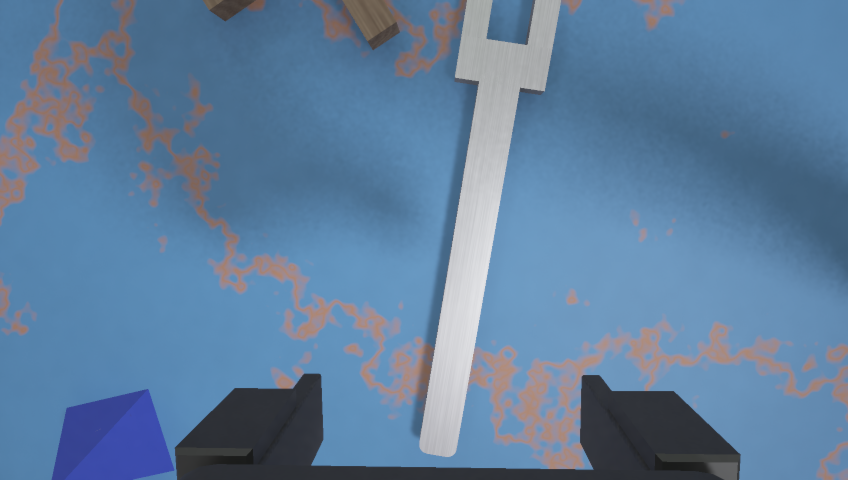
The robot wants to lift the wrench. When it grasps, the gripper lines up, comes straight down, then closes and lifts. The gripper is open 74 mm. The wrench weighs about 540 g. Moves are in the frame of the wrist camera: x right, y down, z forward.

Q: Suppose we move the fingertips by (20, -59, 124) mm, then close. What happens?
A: It's held firmly, and lifts cleanly.
